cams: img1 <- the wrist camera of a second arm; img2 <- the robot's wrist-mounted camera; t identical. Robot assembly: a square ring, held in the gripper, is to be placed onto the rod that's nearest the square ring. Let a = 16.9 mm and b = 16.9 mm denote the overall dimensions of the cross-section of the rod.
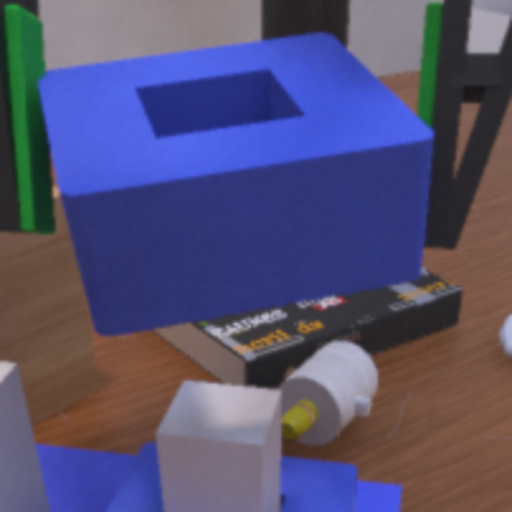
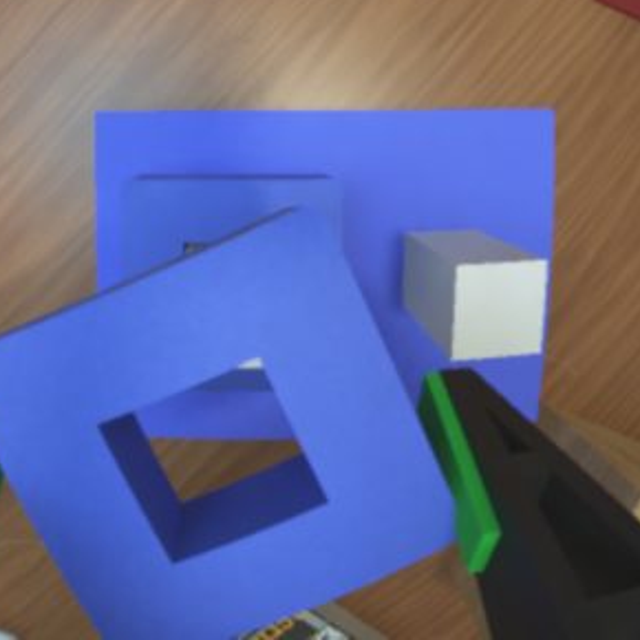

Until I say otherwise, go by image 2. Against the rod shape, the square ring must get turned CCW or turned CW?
CW

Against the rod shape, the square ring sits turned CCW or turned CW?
CCW

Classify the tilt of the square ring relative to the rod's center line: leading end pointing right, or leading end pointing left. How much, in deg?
left, 2 degrees

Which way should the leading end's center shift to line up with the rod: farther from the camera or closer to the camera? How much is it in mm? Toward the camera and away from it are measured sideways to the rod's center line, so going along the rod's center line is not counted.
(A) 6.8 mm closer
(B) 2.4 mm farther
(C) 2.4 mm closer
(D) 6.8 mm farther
A

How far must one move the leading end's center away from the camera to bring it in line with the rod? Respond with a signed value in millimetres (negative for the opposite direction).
-6.8

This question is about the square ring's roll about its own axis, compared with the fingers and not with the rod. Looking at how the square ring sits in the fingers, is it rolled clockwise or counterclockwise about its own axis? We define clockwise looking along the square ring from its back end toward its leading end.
counterclockwise

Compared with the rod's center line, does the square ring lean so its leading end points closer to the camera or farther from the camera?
farther

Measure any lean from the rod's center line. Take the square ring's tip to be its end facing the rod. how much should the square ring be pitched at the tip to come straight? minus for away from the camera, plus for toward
+7°
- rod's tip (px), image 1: (221, 411)
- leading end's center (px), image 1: (229, 234)
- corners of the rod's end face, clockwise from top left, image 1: (184, 380), (281, 390), (262, 445), (155, 433)
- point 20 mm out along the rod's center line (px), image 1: (216, 290)
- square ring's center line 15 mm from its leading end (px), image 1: (218, 123)
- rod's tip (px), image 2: (227, 320)
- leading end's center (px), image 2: (215, 419)
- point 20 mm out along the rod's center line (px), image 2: (222, 359)
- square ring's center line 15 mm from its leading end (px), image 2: (214, 459)
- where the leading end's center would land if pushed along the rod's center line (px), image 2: (223, 358)
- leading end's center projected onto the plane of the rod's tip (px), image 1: (234, 390)

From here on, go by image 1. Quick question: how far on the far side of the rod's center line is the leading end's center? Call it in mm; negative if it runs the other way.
+6.4
